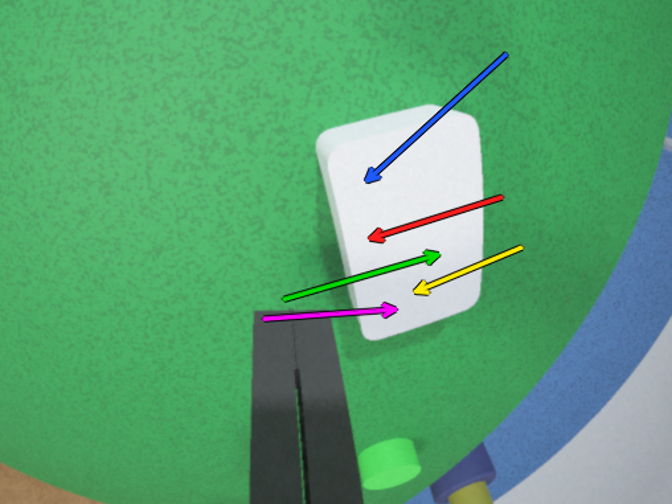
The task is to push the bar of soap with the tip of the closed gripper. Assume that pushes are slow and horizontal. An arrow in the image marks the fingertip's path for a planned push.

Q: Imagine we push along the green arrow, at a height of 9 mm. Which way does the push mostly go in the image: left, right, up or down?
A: right

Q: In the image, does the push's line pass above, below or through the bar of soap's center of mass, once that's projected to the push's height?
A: Below it

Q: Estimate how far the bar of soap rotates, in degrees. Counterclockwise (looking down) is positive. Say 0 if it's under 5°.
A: 49
